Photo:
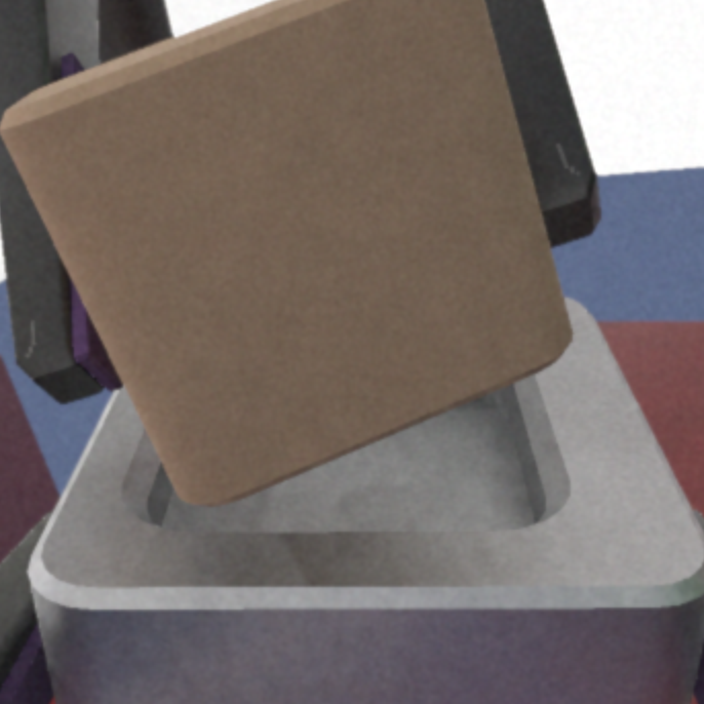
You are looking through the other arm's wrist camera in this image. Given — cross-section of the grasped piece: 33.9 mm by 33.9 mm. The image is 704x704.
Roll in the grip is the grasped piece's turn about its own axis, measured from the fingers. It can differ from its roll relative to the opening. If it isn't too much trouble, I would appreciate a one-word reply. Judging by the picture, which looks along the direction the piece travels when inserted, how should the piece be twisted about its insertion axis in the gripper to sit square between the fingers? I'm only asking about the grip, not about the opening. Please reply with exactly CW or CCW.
CW

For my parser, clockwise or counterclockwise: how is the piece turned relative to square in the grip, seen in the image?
counterclockwise

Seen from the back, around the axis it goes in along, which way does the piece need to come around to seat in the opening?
Clockwise

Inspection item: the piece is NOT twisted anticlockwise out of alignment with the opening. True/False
False

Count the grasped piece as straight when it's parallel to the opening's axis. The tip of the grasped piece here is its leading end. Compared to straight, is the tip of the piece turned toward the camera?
Yes

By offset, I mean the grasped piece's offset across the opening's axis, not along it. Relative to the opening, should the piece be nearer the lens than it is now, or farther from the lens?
Farther

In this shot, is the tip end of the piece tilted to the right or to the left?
It's tilted to the right.
